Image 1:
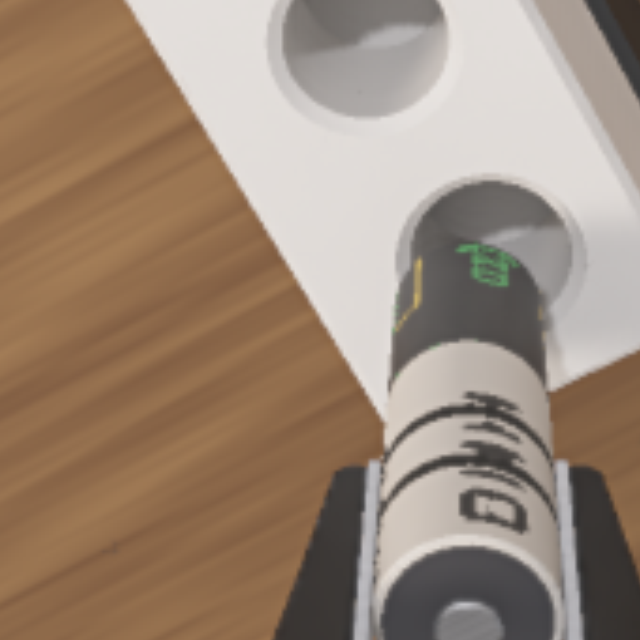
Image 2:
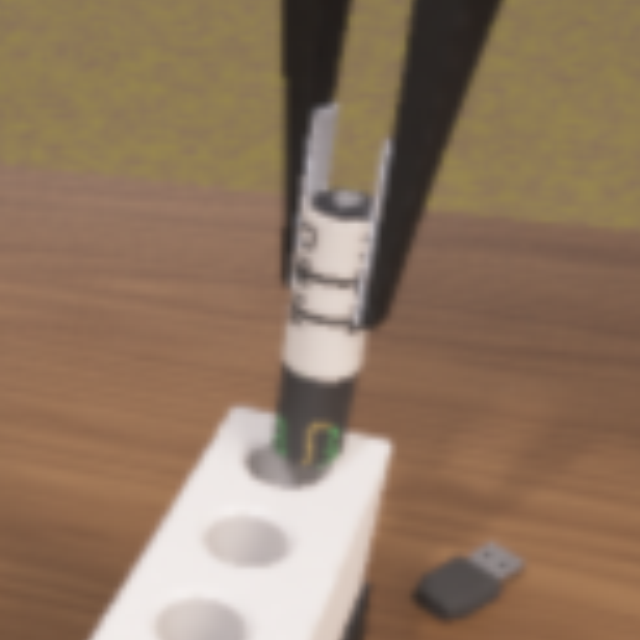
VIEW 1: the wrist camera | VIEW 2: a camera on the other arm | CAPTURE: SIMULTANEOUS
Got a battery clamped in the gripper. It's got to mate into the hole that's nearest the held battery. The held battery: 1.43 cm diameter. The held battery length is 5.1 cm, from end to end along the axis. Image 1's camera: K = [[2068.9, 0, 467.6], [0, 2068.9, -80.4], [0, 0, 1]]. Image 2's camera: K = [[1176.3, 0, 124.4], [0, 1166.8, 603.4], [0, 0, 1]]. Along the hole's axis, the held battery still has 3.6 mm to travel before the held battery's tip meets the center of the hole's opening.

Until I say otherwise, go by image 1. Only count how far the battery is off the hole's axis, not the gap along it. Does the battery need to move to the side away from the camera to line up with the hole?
No
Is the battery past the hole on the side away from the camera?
Yes
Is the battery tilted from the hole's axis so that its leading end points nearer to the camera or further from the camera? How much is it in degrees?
0 degrees
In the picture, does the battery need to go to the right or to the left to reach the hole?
It needs to go to the right.
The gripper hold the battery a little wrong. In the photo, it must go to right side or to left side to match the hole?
Right side
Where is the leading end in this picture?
(468, 307)
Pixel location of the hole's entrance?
(491, 262)
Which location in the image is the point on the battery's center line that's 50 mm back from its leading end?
(468, 622)
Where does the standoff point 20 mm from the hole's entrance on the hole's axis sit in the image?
(493, 361)
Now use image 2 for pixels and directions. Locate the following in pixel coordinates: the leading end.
(307, 446)
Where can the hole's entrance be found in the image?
(286, 461)
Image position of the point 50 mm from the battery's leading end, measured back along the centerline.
(346, 204)
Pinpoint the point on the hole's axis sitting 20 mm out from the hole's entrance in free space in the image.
(298, 375)
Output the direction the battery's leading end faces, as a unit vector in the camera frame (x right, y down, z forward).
[-0.03, 0.73, 0.68]
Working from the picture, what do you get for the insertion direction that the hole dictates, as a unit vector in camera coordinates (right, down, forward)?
[-0.03, 0.73, 0.68]
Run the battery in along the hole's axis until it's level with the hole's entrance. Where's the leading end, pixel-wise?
(305, 460)
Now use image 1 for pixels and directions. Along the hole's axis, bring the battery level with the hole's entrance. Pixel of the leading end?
(468, 291)
